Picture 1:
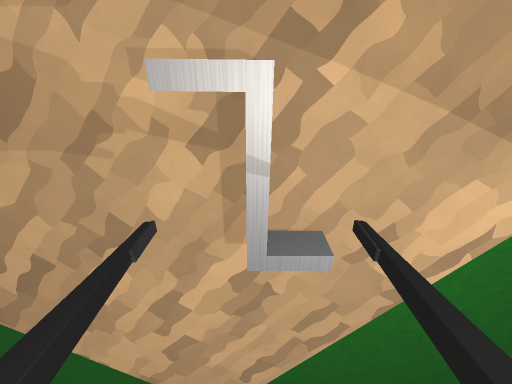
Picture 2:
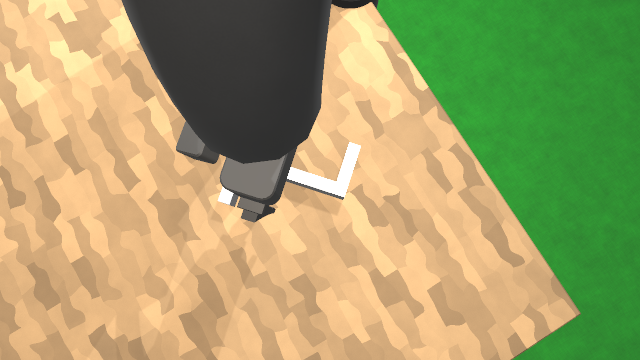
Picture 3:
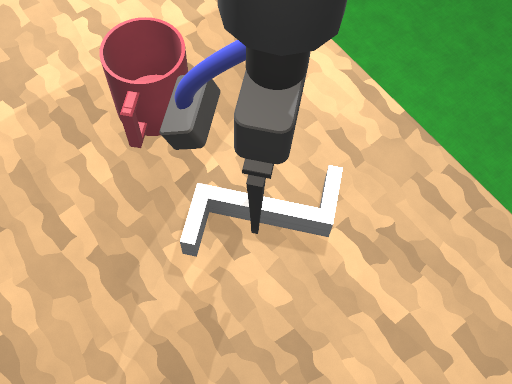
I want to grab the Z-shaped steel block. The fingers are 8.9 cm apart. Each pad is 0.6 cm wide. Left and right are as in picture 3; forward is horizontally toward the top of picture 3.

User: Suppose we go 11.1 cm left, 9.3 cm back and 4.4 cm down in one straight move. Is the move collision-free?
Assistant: Yes
